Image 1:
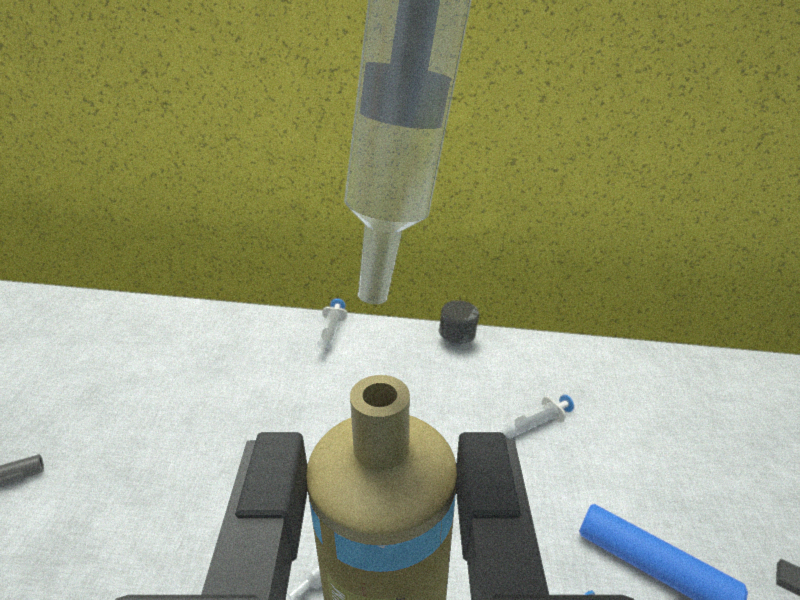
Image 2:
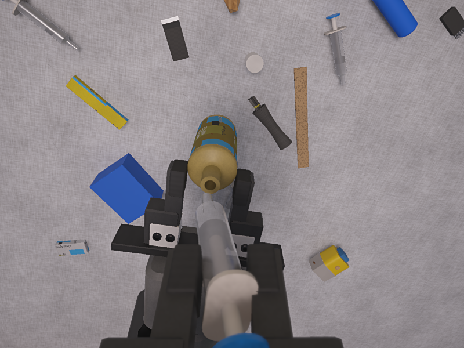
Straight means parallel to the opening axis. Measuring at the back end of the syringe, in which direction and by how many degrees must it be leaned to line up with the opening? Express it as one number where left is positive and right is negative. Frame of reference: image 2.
+9°
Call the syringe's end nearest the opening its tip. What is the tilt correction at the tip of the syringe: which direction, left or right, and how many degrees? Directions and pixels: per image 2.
Right, 9°
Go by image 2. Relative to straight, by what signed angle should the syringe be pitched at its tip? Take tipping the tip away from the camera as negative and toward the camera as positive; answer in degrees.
+5°
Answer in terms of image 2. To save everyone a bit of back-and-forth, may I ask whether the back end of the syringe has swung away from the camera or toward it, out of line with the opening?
Toward
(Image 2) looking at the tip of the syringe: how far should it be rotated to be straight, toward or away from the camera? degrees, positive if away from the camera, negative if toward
-5°
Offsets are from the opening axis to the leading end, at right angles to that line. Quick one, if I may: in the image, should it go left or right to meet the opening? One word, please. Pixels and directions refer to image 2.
right
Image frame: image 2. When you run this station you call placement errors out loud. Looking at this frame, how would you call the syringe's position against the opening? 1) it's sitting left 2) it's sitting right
1
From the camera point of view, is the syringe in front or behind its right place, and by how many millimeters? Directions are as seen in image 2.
In front, 3.8 mm
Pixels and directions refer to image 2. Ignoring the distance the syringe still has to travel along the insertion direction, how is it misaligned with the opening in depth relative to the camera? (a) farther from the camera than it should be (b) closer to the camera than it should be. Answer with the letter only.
b
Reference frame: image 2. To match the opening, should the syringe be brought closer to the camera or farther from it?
Farther
